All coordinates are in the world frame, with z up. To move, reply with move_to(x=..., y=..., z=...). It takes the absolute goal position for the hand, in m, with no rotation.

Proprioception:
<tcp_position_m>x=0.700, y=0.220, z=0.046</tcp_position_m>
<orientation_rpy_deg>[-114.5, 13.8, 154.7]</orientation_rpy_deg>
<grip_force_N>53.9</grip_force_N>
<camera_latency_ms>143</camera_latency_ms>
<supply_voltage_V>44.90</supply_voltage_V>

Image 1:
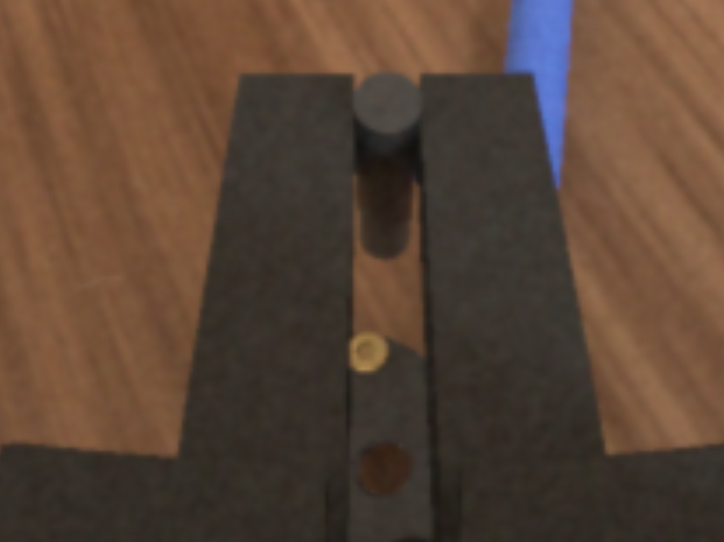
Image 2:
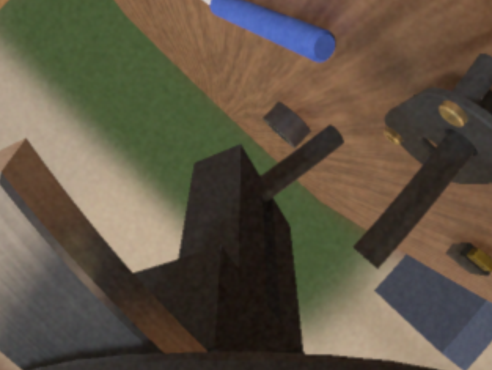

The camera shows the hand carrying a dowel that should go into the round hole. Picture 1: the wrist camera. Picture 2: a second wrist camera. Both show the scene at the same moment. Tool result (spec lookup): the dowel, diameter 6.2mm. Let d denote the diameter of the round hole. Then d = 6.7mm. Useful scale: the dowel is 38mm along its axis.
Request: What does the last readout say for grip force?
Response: 53.9 N
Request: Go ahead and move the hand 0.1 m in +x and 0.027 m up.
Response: move_to(x=0.800, y=0.220, z=0.073)
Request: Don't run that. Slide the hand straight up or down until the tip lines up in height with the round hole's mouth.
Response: move_to(x=0.700, y=0.220, z=0.038)
